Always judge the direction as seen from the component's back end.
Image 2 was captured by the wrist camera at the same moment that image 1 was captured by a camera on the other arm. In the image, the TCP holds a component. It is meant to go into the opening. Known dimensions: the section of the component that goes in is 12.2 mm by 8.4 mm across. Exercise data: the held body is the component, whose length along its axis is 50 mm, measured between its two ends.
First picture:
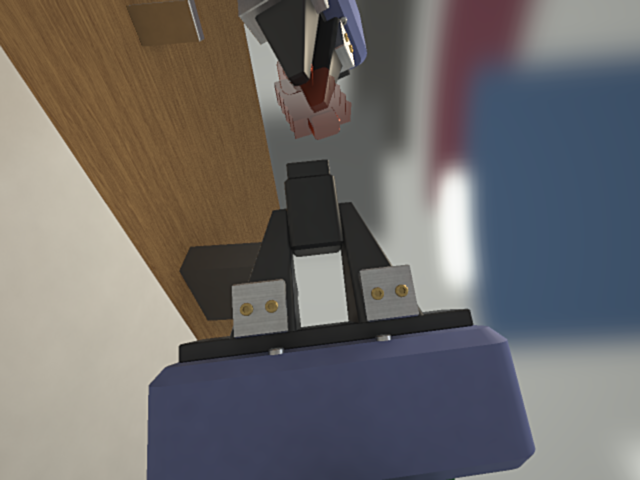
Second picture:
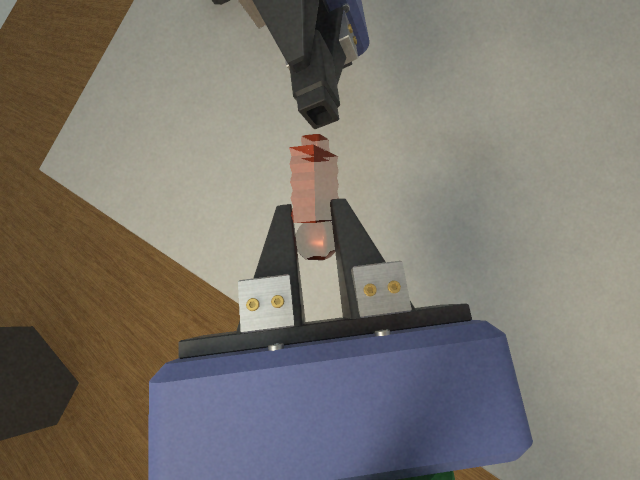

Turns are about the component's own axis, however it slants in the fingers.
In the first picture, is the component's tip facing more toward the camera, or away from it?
toward
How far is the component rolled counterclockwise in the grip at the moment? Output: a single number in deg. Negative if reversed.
25.9
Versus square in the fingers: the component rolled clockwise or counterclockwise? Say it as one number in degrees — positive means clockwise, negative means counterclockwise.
-25.9
